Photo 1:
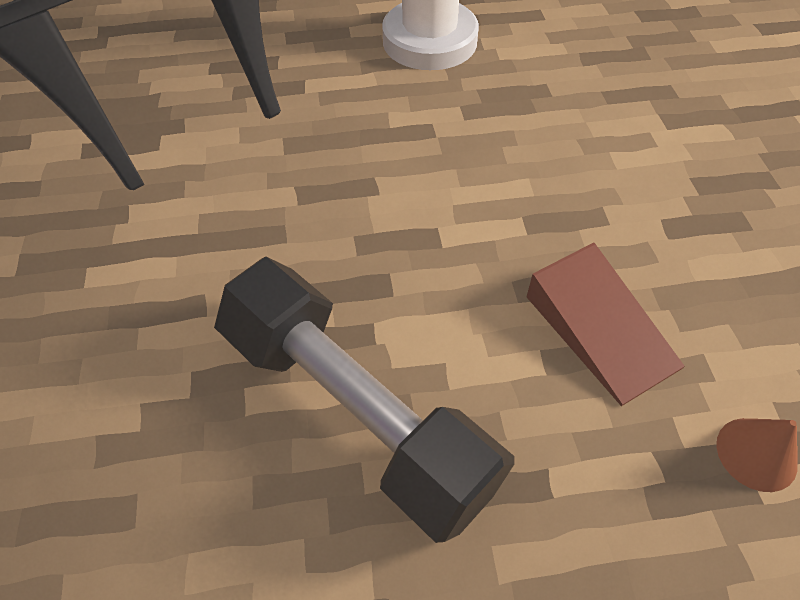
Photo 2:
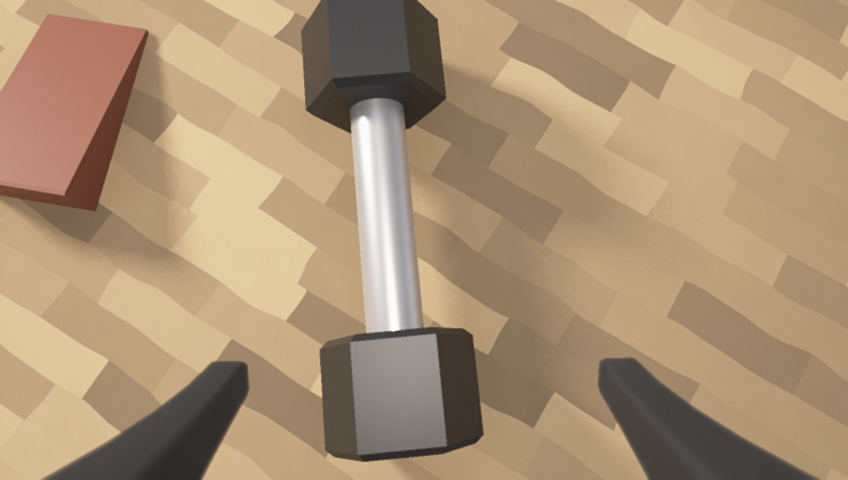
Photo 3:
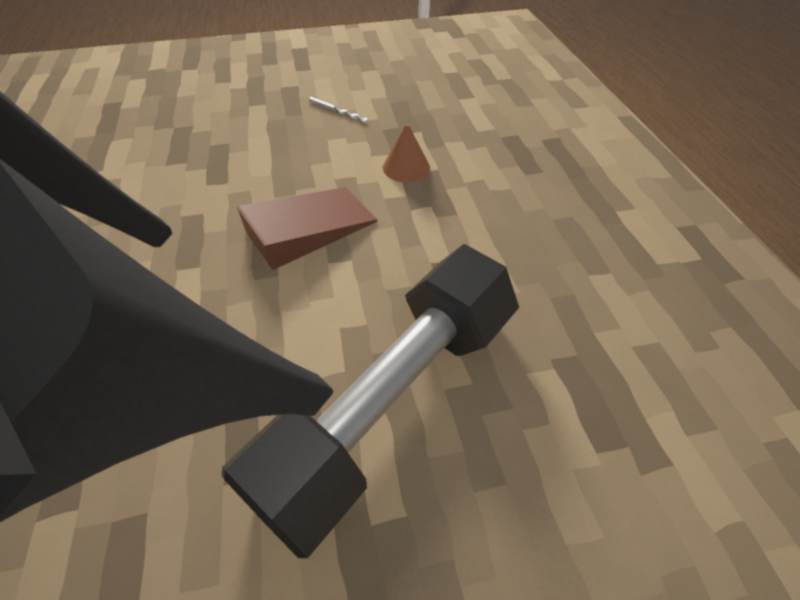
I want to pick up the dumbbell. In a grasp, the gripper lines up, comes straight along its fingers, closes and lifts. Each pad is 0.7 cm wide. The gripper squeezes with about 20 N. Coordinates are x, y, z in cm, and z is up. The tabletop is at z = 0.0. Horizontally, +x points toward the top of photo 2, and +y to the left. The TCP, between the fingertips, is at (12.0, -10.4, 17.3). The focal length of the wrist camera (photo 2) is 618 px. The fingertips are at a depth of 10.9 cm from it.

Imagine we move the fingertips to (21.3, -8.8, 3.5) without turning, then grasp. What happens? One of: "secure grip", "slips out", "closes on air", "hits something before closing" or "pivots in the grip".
slips out

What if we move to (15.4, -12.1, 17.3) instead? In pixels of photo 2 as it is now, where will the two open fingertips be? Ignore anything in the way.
(347, 191) and (674, 188)

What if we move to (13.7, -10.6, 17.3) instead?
(263, 281) and (601, 279)
